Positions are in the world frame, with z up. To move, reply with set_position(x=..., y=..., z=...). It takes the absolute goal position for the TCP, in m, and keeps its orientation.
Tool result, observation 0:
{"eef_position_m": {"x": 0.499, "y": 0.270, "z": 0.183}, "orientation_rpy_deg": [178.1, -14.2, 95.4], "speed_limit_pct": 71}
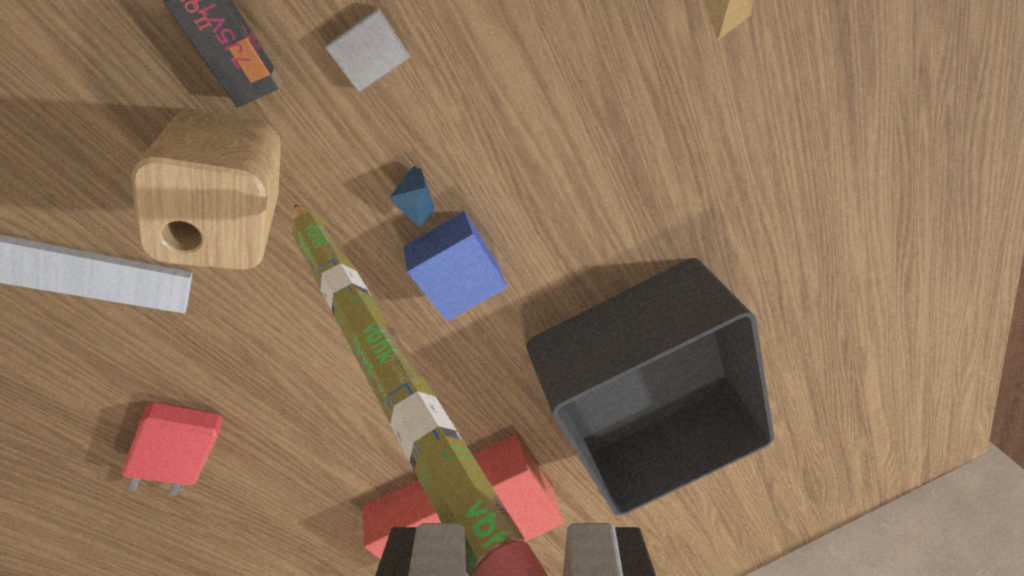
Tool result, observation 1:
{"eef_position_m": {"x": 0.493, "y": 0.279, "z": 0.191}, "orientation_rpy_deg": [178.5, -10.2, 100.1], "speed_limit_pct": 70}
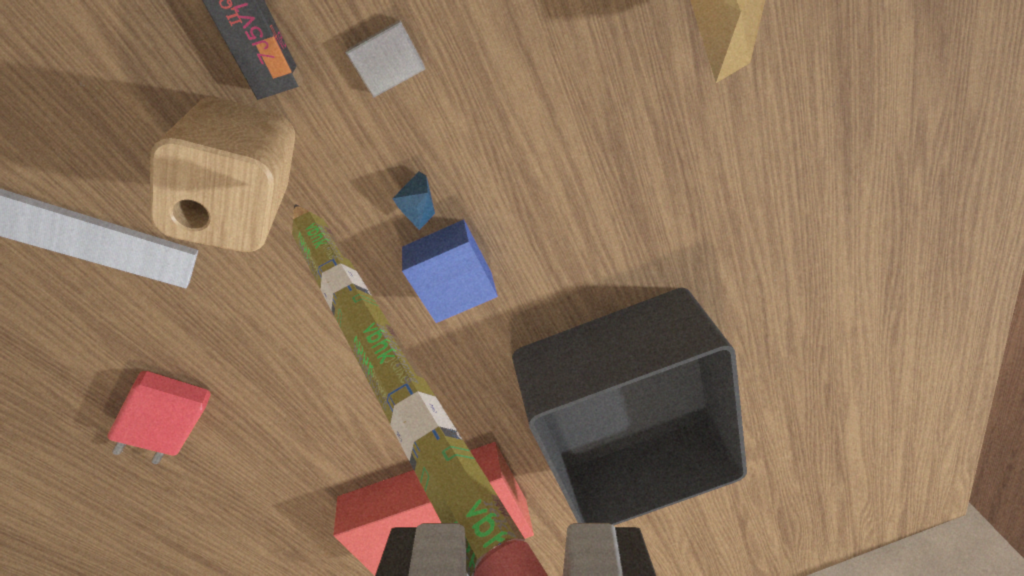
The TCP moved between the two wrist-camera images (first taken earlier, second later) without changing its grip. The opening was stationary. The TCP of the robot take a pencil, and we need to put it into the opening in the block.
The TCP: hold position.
set_position(x=0.493, y=0.279, z=0.191)
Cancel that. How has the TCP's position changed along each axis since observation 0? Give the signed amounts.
{"x": -0.006, "y": 0.009, "z": 0.008}
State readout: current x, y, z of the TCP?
{"x": 0.493, "y": 0.279, "z": 0.191}
